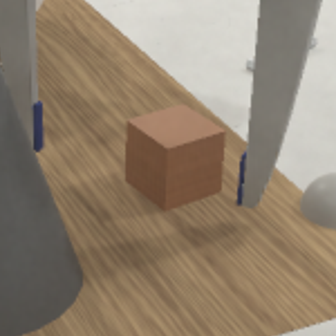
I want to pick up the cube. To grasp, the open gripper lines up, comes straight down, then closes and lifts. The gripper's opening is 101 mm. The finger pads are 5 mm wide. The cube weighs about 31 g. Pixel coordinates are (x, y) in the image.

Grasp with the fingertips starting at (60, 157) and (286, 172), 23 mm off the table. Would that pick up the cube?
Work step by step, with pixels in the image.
Way in: clear.
The fingers overlap it by 10 mm from their tips.
They only catch its edge, so the first finger pushes it aside.
Answer: No
